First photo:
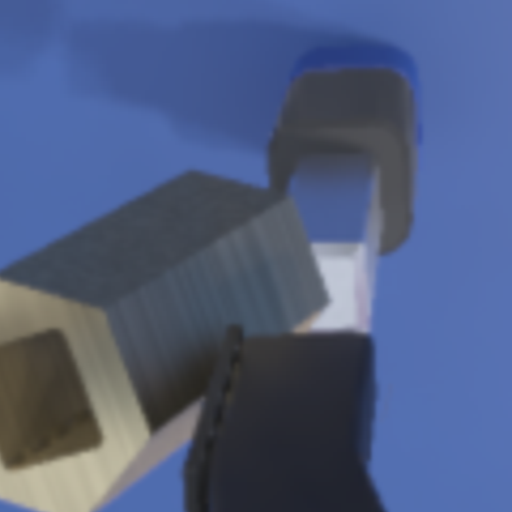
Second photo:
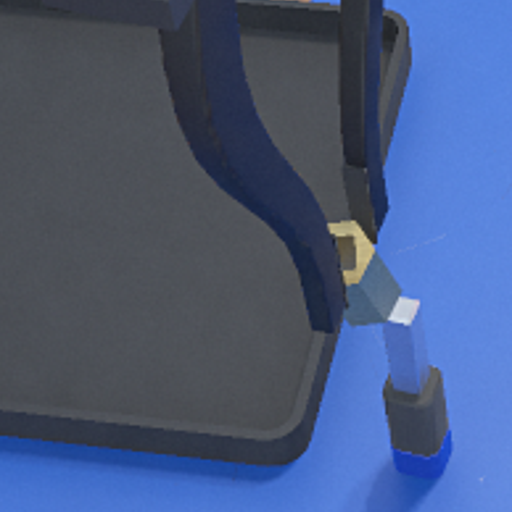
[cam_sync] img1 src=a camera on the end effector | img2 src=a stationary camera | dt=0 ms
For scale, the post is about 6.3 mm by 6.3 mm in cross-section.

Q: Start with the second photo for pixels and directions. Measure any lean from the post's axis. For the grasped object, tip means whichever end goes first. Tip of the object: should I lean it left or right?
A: Left.
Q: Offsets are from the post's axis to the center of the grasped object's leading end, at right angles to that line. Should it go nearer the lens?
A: No
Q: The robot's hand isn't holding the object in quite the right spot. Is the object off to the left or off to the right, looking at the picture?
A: It's off to the left.
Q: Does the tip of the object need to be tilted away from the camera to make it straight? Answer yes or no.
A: no
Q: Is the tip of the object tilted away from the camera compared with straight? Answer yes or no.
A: yes
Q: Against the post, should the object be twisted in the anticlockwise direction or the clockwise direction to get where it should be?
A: clockwise
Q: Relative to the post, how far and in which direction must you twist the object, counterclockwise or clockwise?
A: Twist it 19° clockwise.
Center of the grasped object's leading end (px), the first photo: [232, 272]
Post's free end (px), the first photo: [318, 293]
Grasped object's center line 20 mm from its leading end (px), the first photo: [69, 377]
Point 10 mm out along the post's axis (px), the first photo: [308, 343]
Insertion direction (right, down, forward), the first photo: [0.02, -0.16, 0.99]
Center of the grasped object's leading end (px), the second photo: [367, 295]
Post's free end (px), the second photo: [400, 307]
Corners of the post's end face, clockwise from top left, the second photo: [391, 294], [417, 299], [408, 320], [383, 314]
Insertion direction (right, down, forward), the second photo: [0.03, 0.54, 0.84]
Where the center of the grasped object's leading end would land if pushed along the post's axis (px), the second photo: [372, 320]
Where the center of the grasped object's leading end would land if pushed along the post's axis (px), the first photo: [244, 235]
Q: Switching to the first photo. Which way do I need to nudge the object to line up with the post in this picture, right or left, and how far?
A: Right, 6 mm
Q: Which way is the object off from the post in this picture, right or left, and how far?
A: Left, 6 mm
